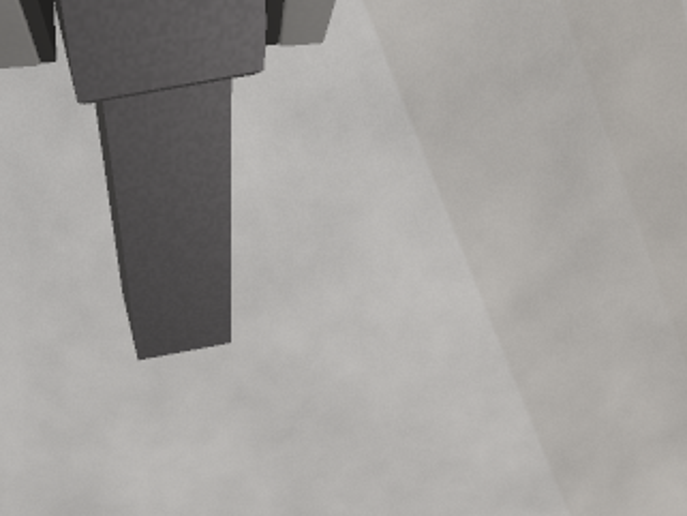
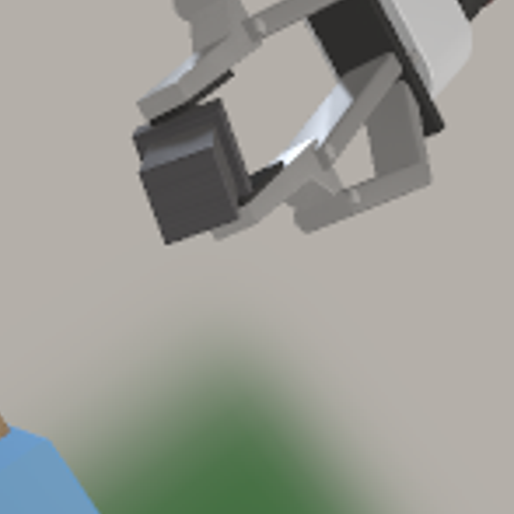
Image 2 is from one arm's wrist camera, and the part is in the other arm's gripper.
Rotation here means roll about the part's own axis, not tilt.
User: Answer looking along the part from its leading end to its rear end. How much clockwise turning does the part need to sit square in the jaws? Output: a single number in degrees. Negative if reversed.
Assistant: -10
